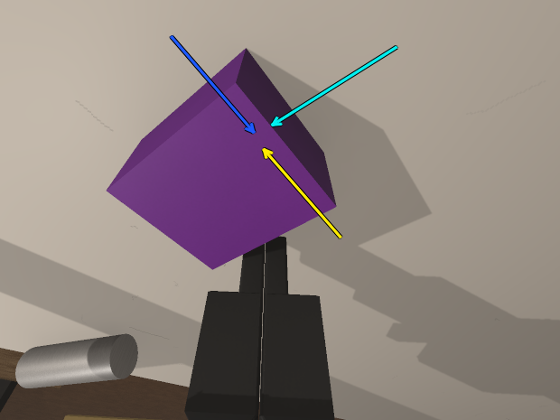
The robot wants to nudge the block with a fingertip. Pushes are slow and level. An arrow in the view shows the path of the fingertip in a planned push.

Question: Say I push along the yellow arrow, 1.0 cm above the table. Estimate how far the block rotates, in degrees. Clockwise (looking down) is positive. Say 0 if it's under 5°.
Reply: -34
